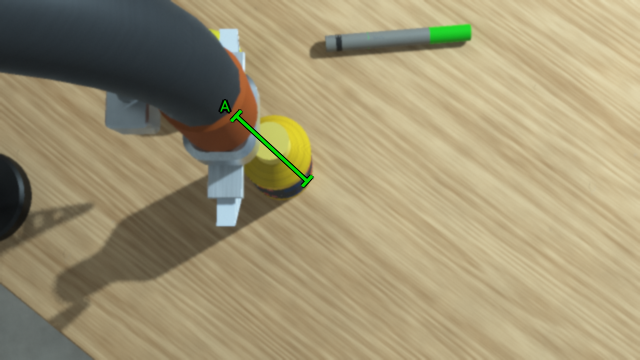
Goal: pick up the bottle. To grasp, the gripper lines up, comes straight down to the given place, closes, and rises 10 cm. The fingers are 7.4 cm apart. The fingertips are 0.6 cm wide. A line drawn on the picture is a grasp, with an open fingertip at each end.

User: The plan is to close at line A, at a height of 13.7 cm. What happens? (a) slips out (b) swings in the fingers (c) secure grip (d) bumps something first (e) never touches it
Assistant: c

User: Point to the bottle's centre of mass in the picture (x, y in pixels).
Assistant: (277, 159)
